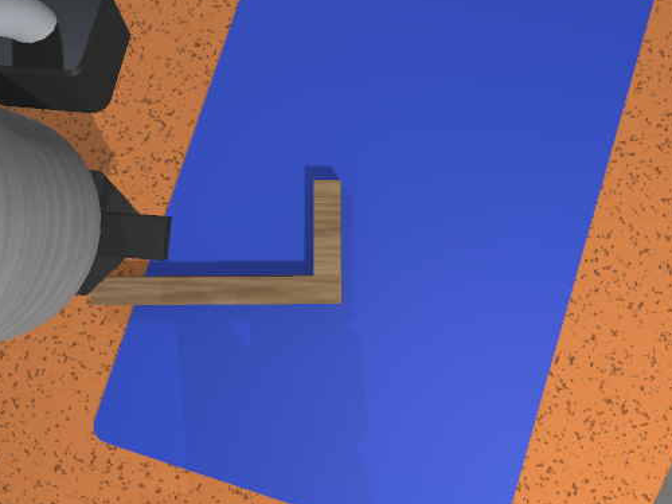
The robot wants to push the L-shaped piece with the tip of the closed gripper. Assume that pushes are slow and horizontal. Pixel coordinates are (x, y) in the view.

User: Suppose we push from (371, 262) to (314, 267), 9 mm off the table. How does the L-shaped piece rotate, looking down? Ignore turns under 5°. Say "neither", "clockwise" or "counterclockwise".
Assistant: neither

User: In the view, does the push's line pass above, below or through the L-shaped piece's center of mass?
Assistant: Through it

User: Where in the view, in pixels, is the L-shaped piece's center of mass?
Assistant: (249, 272)
